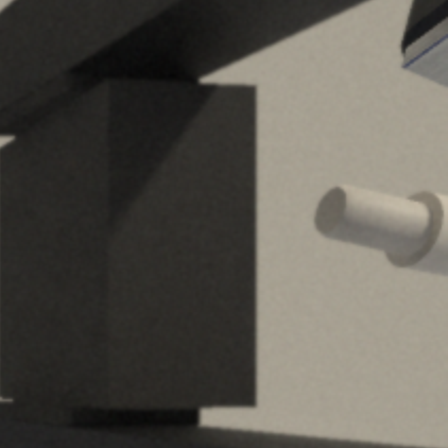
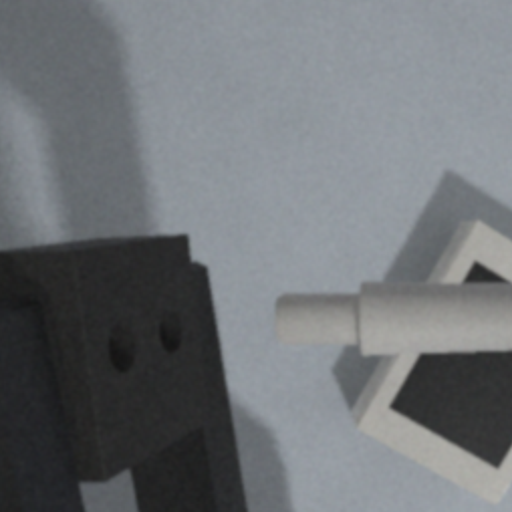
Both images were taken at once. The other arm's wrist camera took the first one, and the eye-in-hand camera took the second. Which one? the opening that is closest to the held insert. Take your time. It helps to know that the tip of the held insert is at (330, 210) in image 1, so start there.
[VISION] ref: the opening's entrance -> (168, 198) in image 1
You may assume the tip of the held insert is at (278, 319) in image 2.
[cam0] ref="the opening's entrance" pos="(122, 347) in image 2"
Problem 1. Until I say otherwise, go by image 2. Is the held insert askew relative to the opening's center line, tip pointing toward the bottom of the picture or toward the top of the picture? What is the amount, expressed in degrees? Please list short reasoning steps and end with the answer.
Tip at (278, 319)
30 mm back along its center line: (504, 317)
If it were straight, that would be at (503, 314)
The difference has a component of 1.4 px toward the bottom of the picture
At about 7.84 px/mm, that's 1.4 / 7.84 = 0.2 mm
Its back end leans asin(0.2 / 30) = 0° that way
So: 0°
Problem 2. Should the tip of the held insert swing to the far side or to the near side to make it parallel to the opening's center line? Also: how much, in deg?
far side, 12°
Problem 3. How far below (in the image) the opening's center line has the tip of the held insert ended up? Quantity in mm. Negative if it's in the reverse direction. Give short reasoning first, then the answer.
Tip at (278, 319), opening at (122, 347)
Gap along the axis ≈ 23.4 mm
Pushed straight in, it lands at (120, 322)
Its miss has a component of 25.2 px toward the top of the picture
Scale that way ≈ 7.21 px/mm
Offset = 25.2 / 7.21 = 3.5 mm
So: -3.5
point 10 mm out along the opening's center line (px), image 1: (247, 200)
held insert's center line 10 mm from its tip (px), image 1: (403, 227)
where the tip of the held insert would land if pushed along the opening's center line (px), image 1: (153, 206)
